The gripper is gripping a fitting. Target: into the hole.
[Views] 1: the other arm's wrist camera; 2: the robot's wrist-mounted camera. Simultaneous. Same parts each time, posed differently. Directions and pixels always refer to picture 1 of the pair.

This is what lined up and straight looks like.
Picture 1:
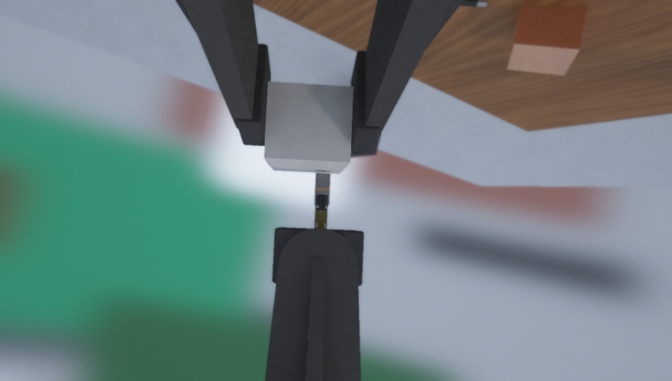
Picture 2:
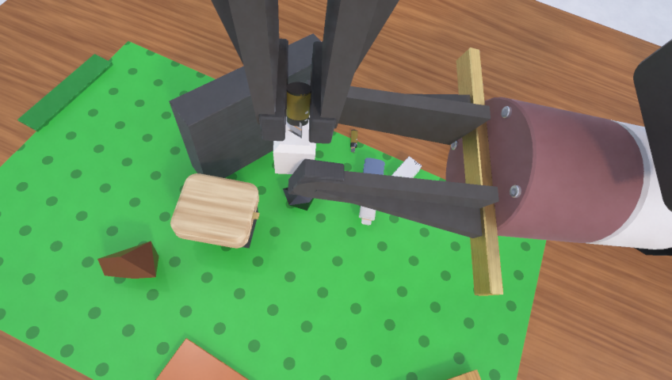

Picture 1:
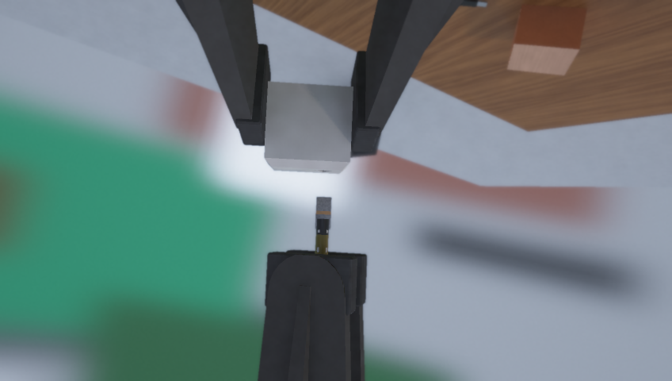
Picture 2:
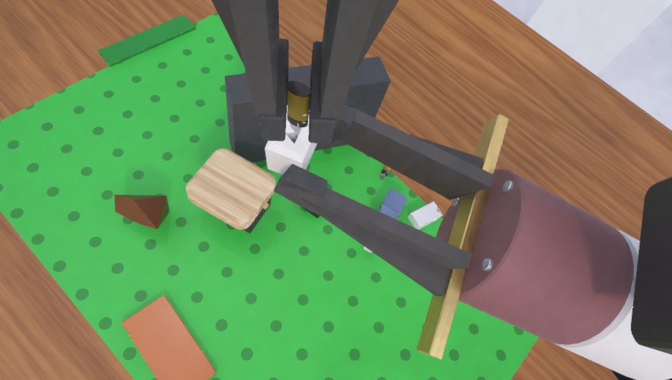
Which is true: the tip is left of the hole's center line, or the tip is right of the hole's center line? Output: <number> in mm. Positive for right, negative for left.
0.6
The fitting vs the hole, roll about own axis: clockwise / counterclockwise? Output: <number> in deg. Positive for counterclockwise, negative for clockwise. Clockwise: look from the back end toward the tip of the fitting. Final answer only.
-1
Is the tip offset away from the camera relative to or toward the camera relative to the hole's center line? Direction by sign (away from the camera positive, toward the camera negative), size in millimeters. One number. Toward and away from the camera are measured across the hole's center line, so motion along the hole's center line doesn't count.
-1.5
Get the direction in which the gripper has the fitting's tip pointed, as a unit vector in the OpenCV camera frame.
[0.04, -1.00, 0.08]

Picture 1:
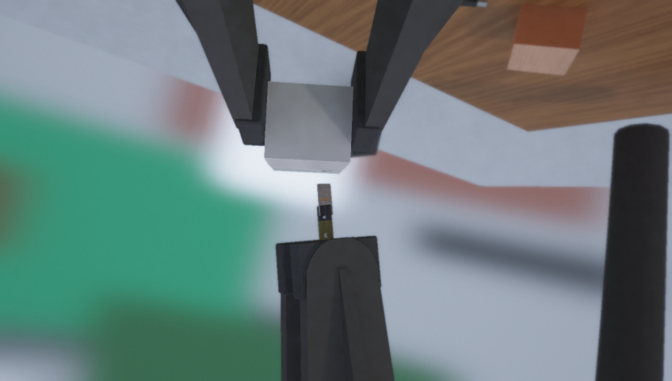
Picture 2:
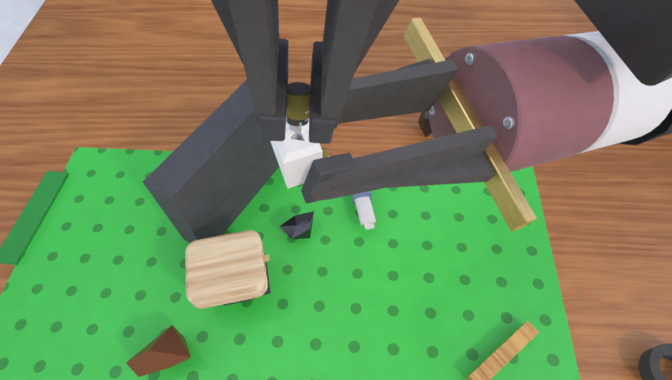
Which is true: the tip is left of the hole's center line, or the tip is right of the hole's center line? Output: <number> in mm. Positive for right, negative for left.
-0.1
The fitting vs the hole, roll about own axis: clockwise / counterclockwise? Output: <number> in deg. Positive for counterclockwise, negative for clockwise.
-19
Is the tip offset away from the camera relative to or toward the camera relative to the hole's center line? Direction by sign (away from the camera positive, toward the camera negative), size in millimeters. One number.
-0.1
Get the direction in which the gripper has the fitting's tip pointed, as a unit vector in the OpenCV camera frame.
[-0.08, -0.99, 0.10]

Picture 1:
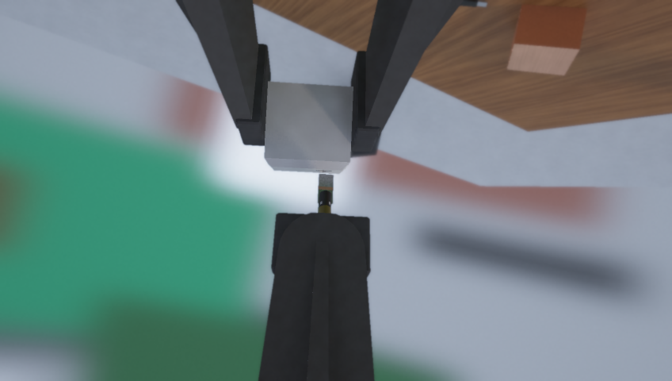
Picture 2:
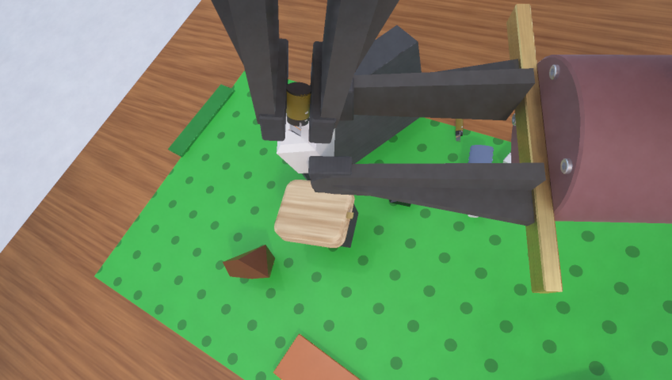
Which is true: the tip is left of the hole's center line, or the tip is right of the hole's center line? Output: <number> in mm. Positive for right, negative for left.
0.9
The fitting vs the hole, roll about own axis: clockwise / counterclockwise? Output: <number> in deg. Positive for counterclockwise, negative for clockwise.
-1
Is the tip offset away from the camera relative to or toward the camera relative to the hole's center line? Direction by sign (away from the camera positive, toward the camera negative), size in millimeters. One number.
-0.8
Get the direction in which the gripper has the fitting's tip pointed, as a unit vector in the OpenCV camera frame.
[0.02, -0.90, 0.44]
